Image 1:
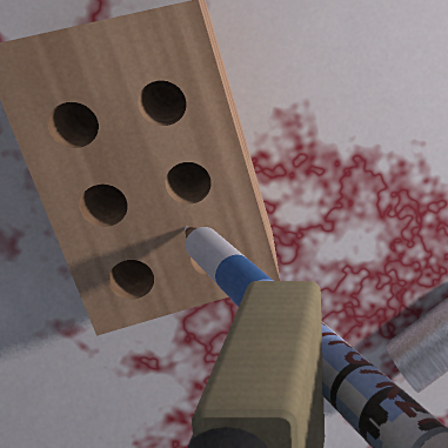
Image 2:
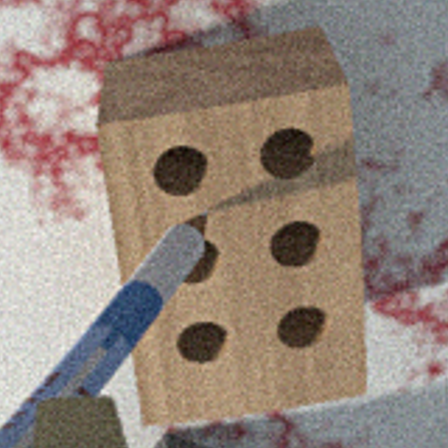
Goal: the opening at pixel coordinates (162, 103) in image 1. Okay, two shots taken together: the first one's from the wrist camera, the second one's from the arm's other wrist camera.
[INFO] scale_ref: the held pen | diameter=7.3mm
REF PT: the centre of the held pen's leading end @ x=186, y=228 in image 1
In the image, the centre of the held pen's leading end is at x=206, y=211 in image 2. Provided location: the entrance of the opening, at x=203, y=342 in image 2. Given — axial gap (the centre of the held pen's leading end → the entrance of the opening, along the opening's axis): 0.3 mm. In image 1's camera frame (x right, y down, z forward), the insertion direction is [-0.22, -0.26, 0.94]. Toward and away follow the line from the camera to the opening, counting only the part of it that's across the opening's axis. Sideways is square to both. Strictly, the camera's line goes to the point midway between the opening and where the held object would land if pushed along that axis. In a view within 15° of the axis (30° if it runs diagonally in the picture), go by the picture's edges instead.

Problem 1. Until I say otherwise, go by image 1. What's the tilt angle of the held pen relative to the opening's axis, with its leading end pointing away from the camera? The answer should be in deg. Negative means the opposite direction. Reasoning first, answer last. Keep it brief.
Leading end at x=186, y=228
50 mm back along its center line: x=274, y=311
If it were straight, that would be at x=162, y=343
The difference has a component of 47.6 px closer to the camera
At about 5.83 px/mm, that's 47.6 / 5.83 = 8.2 mm
Its rear end leans asin(8.2 / 50) = 9° that way, so its leading end points farther from the camera
Answer: 9
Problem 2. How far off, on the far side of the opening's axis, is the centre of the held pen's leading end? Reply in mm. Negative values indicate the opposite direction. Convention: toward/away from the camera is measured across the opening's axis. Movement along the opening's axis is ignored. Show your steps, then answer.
Image 1: leading end at x=186, y=228, opening at x=162, y=103
Image 2: leading end at x=206, y=211, opening at x=203, y=342
Let g be the gap along the axis, d the offset away from image 1's camera, and s the offset to the right in image 1
s ≈ 13.5 mm
In image 1 it looks 21.5 mm out along the axis: 0.2 g + 0.95 d - 0.23 s = 21.5
In image 2 it looks -23.7 mm out along the axis: 0.57 g - 0.7 d - 0.42 s = -23.7
Solving: g = 0.1 mm, d = 25.9 mm
Answer: 25.9
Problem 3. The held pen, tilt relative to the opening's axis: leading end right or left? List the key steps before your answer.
Leading end at x=186, y=228
50 mm back along its center line: x=274, y=311
If it were straight, that would be at x=162, y=343
The difference has a component of 97.7 px right
At about 6.31 px/mm, that's 97.7 / 6.31 = 15.5 mm
Its rear end leans asin(15.5 / 50) = 18° that way, so its leading end points left
Answer: Left
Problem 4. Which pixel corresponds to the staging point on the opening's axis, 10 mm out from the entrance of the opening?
x=156, y=111
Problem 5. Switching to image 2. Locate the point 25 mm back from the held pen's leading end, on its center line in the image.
x=155, y=281
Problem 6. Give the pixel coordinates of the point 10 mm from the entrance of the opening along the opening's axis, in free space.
x=204, y=373
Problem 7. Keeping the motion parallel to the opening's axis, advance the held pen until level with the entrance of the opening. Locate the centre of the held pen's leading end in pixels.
x=206, y=211
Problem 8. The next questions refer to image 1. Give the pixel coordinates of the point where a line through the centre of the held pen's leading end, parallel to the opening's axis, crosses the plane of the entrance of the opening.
x=186, y=227
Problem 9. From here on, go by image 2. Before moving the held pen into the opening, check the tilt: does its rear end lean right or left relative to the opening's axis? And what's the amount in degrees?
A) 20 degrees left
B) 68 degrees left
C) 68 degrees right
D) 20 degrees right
A
